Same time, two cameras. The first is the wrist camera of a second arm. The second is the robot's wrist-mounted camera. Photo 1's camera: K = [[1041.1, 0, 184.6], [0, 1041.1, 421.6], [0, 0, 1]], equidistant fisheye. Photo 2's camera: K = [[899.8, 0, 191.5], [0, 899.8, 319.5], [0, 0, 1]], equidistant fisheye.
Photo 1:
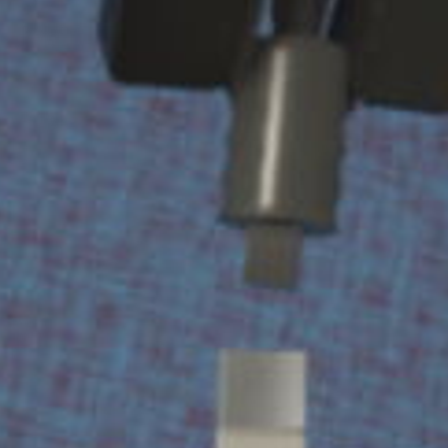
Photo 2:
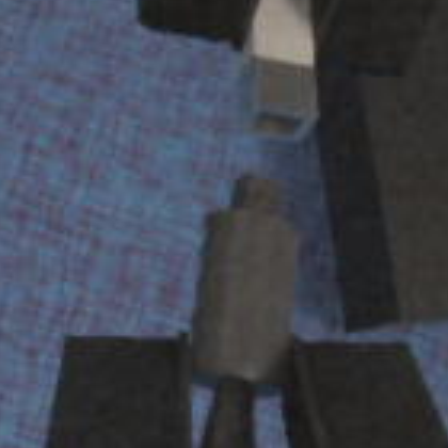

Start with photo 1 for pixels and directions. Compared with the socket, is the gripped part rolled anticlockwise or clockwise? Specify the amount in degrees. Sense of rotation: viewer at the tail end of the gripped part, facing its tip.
Unclear from this view: probably between 36 degrees clockwise and 8 degrees clockwise. A closer look or another angle would help.
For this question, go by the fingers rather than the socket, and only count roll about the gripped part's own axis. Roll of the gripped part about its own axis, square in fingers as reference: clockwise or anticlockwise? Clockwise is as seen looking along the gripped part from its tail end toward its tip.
clockwise
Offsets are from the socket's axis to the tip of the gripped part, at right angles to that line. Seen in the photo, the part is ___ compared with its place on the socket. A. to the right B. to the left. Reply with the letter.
A
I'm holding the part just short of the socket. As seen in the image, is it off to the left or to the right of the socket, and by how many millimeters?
To the right, 0.9 mm
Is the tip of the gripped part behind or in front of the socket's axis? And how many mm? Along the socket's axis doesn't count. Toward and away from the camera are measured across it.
4.0 mm behind
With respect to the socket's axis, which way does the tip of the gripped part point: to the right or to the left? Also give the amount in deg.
6 degrees left
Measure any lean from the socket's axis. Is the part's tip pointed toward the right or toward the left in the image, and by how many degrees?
Toward the left, 6°
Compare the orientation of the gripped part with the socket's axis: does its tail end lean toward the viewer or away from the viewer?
away
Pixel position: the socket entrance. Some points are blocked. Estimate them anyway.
[261, 350]
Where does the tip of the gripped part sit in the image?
[270, 287]
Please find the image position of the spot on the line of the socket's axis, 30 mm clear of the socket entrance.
[262, 71]
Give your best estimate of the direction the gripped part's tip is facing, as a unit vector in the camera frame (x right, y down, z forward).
[-0.11, 0.99, 0.02]
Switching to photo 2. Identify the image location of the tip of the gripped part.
[258, 182]
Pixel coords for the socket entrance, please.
[276, 124]
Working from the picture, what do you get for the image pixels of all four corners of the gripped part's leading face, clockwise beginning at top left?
[232, 180], [248, 170], [284, 184], [267, 194]
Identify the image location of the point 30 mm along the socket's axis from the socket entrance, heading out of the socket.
[283, 343]
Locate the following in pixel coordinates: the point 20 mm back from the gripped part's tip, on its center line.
[242, 327]
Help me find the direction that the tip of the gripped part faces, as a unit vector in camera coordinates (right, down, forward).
[0.12, -0.95, 0.30]
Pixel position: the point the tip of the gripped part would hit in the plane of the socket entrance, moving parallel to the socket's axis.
[257, 137]
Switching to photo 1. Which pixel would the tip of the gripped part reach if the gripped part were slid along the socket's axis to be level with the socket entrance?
[269, 350]
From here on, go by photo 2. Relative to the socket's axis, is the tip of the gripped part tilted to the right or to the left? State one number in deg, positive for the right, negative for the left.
7
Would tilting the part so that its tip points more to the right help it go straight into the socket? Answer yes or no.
no
